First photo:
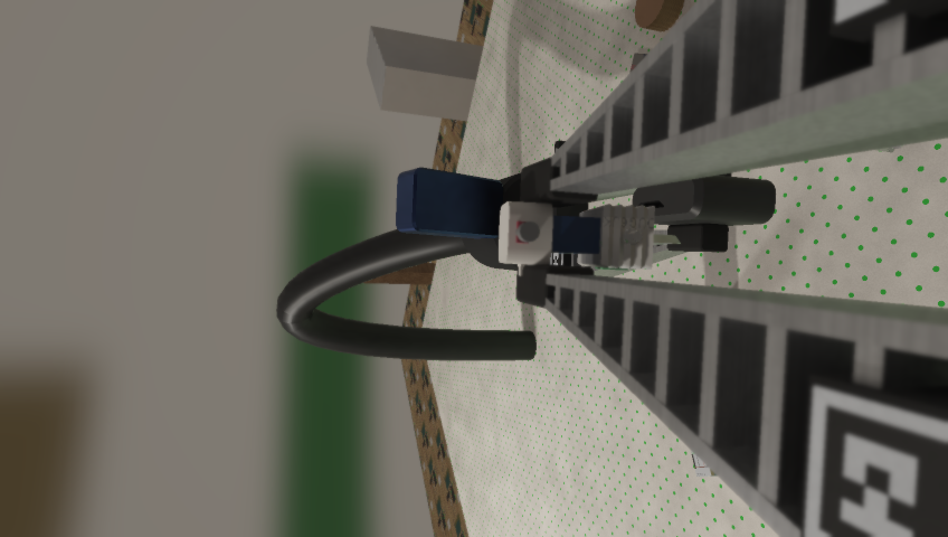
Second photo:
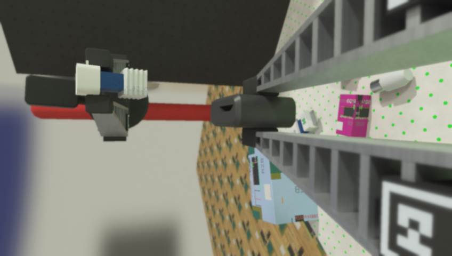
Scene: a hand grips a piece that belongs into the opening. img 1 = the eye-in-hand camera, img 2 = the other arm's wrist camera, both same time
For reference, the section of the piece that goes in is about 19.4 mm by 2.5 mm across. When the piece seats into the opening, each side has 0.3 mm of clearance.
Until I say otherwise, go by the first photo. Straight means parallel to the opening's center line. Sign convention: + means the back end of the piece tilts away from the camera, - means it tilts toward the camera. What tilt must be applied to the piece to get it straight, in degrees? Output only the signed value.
-11
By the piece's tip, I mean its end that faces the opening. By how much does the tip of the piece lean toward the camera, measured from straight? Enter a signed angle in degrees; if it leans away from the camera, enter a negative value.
11°
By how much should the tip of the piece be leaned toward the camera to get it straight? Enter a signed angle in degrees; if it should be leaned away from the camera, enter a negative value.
-11°
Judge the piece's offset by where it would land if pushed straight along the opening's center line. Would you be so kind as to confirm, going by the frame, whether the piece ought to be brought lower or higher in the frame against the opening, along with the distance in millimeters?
Higher, 11.2 mm
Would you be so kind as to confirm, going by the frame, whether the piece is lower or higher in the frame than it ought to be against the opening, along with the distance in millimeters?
Lower, 11.2 mm
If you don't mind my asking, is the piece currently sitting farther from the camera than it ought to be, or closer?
closer
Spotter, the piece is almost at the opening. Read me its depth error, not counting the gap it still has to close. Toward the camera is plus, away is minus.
+57.2 mm
